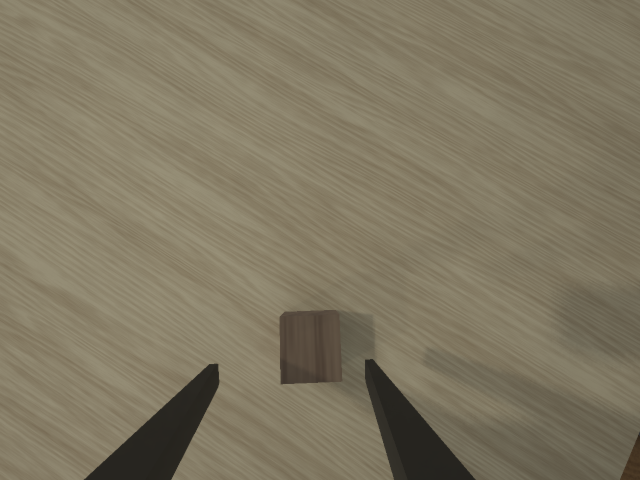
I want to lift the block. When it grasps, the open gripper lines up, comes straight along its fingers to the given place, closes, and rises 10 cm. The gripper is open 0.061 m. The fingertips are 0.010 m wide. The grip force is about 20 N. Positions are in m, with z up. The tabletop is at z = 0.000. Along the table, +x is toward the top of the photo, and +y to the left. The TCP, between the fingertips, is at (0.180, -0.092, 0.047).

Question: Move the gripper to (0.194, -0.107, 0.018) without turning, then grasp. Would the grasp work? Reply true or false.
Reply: true
